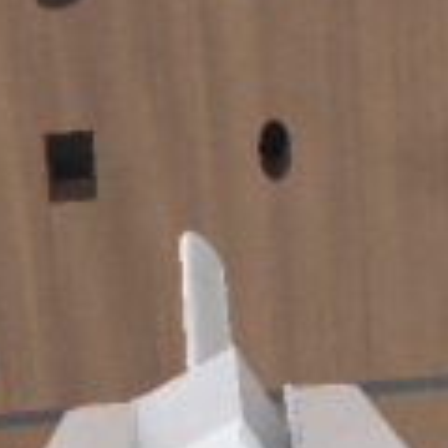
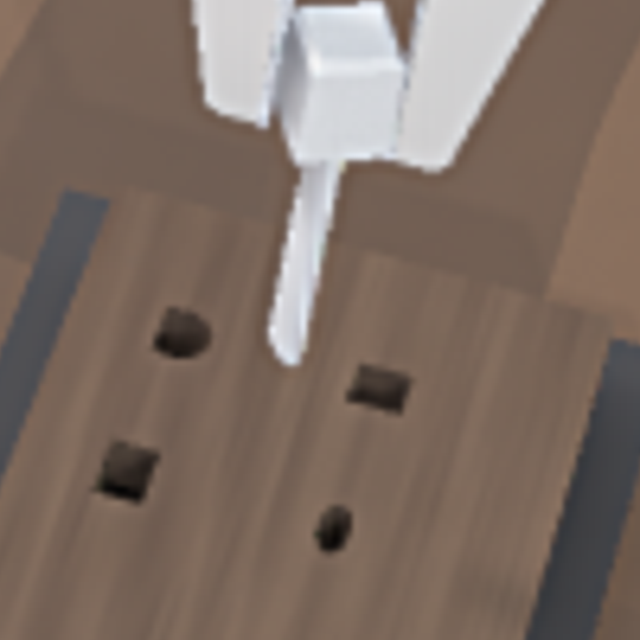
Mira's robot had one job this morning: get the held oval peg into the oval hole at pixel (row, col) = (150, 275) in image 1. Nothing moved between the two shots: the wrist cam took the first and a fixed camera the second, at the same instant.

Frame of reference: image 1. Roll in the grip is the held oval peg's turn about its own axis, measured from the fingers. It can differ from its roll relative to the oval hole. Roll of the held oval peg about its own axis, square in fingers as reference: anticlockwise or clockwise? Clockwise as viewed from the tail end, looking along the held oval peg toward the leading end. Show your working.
Across its leading end, its midline runs from (189, 266) to (215, 252)
Square in the fingers, that would run from (187, 260) to (217, 258)
So it's rolled about 27° anticlockwise
=> anticlockwise
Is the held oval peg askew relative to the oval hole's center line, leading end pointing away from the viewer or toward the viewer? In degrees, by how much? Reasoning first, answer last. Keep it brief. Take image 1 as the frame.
If it were straight, the held oval peg would be seen about 24° from end-on
It's seen about 25° from end-on
Its tail end leans 25 - 24 = 1° away from the viewer, so its leading end points toward the viewer
=> 1 degree toward
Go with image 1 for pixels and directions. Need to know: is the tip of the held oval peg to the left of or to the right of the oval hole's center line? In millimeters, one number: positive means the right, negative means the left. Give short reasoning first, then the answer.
Leading end at (202, 259), oval hole at (275, 150)
Gap along the axis ≈ 28.6 mm
Pushed straight in, it lands at (195, 163)
Its miss has a component of 80.1 px to the left
Scale that way ≈ 8.04 px/mm
Offset = 80.1 / 8.04 = 10.0 mm
=> -10.0
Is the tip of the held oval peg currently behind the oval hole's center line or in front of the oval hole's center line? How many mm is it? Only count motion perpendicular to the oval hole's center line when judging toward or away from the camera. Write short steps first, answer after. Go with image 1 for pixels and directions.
Image 1: leading end at (202, 259), oval hole at (275, 150)
Image 2: leading end at (285, 340), oval hole at (333, 528)
Let g be the gap along the axis, d the offset away from image 1's camera, and s the offset to the right in image 1
s ≈ -10.0 mm
In image 1 it looks 10.4 mm out along the axis: 0.37 g + 0.93 d + 0.05 s = 10.4
In image 2 it looks 19.8 mm out along the axis: 0.7 g - 0.72 d - 0.02 s = 19.8
Solving: g = 28.4 mm, d = 0.4 mm
=> 0.4 mm behind
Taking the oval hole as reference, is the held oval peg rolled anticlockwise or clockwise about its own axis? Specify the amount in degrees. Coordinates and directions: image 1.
27 degrees anticlockwise
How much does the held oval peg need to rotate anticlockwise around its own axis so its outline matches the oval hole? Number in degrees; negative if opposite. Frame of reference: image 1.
-27
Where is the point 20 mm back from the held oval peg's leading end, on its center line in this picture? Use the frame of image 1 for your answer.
(209, 344)
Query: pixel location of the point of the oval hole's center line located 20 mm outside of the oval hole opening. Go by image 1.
(285, 214)
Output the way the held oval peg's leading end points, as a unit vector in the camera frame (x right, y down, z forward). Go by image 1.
[-0.09, -0.26, 0.96]
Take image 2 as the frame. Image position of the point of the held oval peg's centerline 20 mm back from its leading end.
(311, 217)
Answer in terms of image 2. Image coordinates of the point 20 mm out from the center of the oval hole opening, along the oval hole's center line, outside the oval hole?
(359, 411)
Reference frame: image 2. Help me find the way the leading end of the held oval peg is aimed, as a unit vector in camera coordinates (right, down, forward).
[-0.13, 0.68, 0.73]
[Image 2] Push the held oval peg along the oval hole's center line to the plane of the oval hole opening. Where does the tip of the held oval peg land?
(251, 511)
